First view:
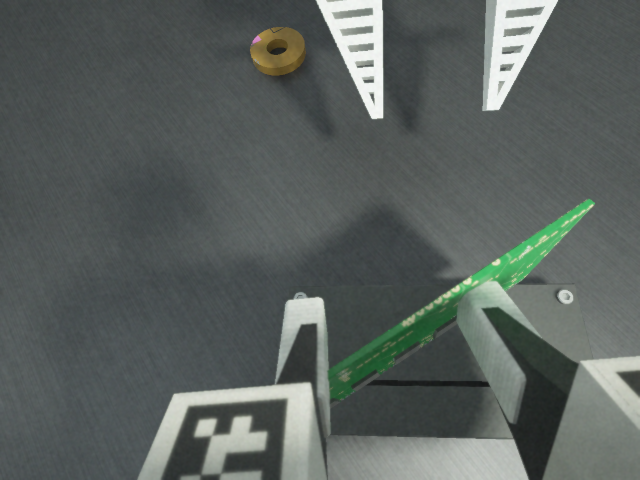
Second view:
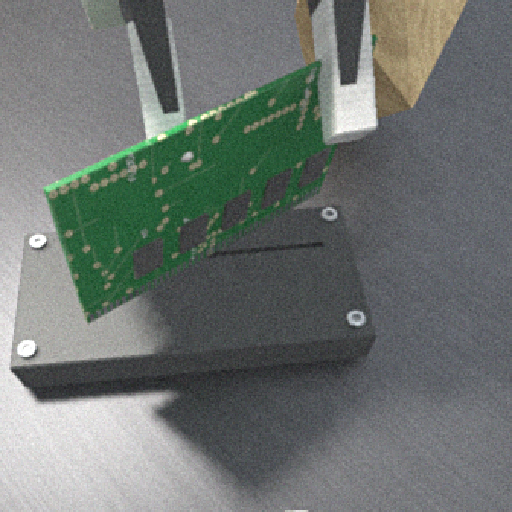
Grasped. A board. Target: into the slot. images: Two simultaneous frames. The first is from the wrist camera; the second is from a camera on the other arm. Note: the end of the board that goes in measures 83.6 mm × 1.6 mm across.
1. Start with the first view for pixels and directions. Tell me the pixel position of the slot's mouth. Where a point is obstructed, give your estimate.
(425, 383)
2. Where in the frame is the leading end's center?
(417, 346)
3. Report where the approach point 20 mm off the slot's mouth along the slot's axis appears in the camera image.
(438, 385)
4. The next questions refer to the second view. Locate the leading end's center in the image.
(211, 251)
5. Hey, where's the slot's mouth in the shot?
(197, 255)
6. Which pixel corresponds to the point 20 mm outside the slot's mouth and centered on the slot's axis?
(192, 211)
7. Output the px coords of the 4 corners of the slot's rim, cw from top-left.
(76, 264), (318, 242), (319, 246), (75, 269)
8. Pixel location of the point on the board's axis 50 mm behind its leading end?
(230, 103)
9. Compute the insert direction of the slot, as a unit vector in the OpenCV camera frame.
[0.05, 0.46, 0.88]
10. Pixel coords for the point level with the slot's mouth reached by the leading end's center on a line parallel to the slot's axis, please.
(213, 282)
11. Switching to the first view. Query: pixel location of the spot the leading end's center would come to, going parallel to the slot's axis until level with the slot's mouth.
(410, 349)
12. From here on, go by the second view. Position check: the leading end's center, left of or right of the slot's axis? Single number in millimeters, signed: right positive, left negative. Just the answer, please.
4.4
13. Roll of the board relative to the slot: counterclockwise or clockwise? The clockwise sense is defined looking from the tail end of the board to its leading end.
counterclockwise
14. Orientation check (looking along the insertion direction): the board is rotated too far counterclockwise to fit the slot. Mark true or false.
True
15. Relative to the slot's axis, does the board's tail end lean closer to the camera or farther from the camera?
closer
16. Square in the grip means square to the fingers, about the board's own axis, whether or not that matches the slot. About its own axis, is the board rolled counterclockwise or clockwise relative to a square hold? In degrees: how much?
counterclockwise, 26.5 degrees
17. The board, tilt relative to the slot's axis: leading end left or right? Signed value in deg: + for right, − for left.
-6.5
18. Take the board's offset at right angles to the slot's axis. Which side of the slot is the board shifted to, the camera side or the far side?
The camera side, 11.4 mm.
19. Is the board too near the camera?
Yes
